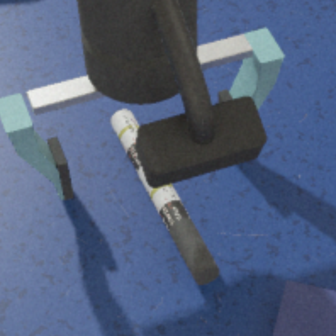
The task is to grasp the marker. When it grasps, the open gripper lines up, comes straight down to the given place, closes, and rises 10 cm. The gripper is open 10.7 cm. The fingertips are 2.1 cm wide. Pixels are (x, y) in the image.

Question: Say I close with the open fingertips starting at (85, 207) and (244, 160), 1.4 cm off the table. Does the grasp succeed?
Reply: No.
